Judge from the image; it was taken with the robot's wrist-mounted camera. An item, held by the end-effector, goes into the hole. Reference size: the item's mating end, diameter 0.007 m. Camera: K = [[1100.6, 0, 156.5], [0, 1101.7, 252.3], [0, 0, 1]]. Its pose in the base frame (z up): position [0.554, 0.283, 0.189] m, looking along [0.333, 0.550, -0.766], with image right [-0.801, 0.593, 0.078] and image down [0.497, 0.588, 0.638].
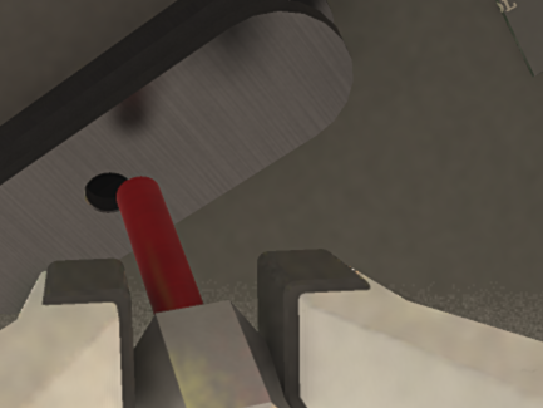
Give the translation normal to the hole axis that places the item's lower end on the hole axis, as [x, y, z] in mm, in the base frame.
[7.9, 3.6, 0.0]

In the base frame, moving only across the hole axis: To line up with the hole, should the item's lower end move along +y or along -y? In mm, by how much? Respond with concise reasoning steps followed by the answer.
Move right ≈ -4.6 mm, along [-0.83, 0.55, 0.00]
Move to the far side ≈ 7.3 mm, along [0.55, 0.83, 0.00]
y: -4.6 × 0.55 + 7.3 × 0.83 = 3.5 mm
So: +y, 3.5 mm

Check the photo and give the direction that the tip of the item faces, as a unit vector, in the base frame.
[0.12, -0.07, -0.99]

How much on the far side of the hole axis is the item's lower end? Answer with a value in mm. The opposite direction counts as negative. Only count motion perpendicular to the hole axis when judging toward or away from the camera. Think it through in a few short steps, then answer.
Tip at (137, 192), hole at (109, 193)
Gap along the axis ≈ 10.2 mm
Pushed straight in, it lands at (133, 154)
Its miss has a component of 36.1 px to the near side
Scale that way ≈ 4.93 px/mm
Offset = 36.1 / 4.93 = 7.3 mm
So: -7.3

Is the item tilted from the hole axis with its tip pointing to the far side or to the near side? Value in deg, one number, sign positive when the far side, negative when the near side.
0

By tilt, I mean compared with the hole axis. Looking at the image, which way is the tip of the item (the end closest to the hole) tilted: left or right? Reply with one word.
left

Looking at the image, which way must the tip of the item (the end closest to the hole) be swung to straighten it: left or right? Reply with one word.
right

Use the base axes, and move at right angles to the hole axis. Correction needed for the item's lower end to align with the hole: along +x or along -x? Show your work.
Move right ≈ -4.6 mm, along [-0.83, 0.55, 0.00]
Move to the far side ≈ 7.3 mm, along [0.55, 0.83, 0.00]
x: -4.6 × -0.83 + 7.3 × 0.55 = 7.8 mm
So: +x
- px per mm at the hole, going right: 6.0
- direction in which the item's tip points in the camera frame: [-0.22, -0.62, 0.76]
